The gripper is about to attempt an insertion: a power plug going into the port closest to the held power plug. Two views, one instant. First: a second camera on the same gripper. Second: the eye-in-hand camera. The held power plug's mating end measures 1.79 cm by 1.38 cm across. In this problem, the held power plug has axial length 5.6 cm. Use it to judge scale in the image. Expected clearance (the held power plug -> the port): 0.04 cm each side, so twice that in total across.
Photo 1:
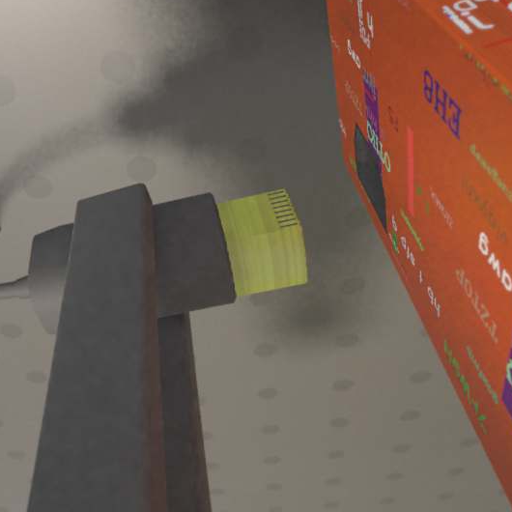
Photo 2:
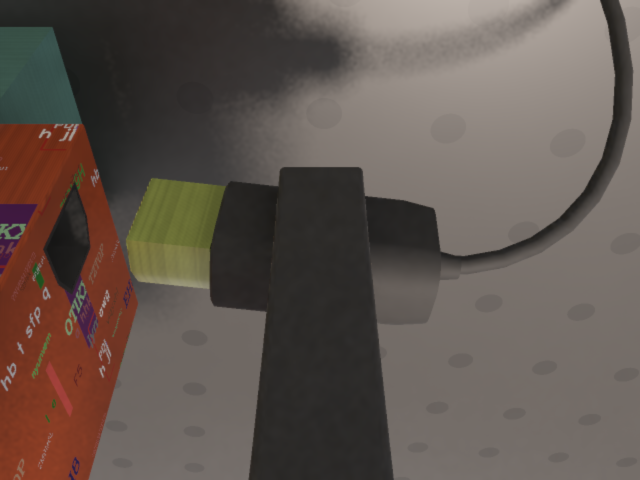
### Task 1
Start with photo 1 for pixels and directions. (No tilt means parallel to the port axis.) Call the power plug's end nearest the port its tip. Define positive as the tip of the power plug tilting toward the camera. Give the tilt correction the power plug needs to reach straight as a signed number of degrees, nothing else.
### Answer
6

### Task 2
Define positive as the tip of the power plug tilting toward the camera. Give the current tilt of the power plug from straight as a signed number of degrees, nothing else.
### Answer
-6

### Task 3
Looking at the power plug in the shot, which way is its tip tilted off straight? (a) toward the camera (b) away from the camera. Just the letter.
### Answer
b

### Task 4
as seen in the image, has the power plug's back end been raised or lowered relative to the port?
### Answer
it's been raised.

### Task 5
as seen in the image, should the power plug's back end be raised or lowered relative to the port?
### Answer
it should be lowered.

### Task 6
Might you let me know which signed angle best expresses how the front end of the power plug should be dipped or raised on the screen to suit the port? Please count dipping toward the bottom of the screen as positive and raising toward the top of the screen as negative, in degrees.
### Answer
-2°

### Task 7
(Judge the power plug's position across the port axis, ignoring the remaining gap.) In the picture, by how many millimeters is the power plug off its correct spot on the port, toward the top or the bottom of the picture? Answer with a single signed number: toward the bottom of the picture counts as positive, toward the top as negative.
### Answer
+7.9 mm

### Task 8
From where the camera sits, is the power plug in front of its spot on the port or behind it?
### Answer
behind
